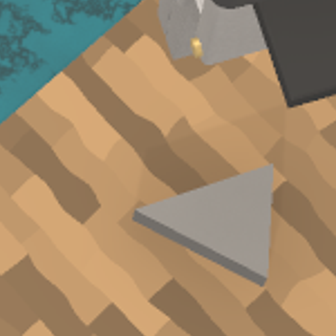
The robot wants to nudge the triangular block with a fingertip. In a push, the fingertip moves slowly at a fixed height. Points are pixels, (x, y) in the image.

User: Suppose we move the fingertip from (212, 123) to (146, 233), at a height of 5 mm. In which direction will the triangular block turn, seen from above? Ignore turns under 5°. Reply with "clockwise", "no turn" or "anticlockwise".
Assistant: anticlockwise
